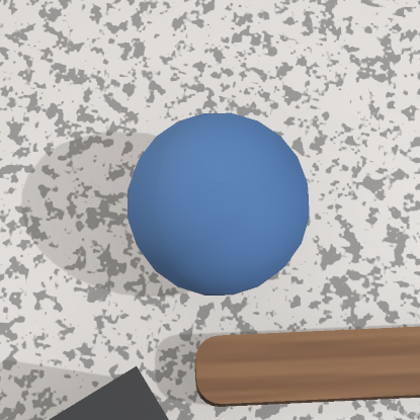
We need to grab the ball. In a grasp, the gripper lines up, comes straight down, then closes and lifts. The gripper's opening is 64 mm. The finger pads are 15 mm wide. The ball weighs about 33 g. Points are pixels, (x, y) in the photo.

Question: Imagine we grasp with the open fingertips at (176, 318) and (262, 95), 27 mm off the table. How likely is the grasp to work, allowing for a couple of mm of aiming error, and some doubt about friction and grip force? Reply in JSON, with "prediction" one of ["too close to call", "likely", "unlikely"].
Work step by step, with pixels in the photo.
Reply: Way in: clear.
The fingers overlap it by 20 mm from their tips.
Width at the pads: 45 mm
Once gripped, the pads press on it about 10° from head-on.
Weight: about 33 g
Center of mass: (217, 204), 1 mm horizontally from the middle of where it's gripped
The pads can hold that.
Answer: {"prediction": "likely"}
